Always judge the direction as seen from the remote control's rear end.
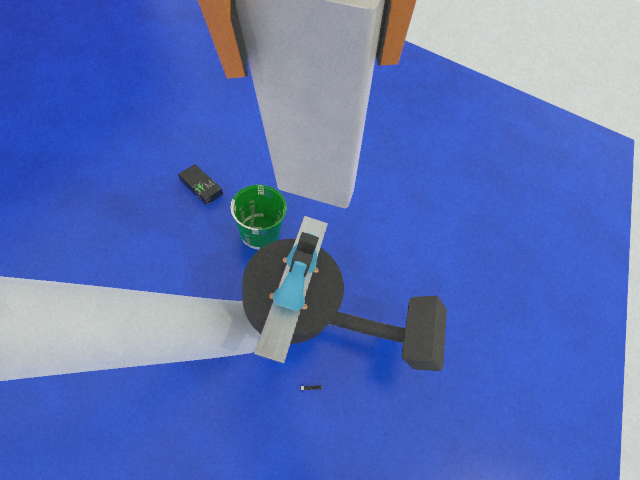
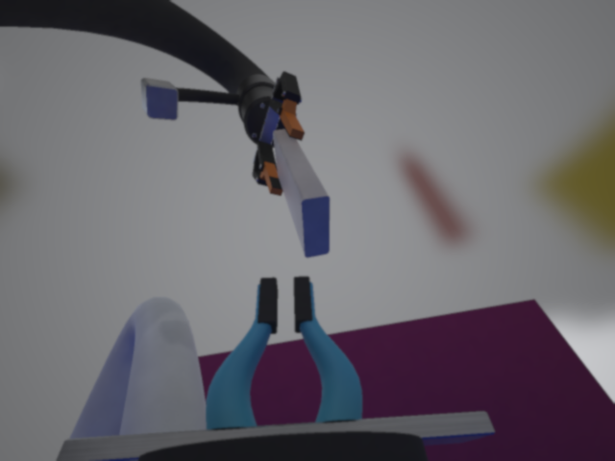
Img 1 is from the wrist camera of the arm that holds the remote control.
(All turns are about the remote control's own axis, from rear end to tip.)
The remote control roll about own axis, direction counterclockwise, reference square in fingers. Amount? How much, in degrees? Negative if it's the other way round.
-24
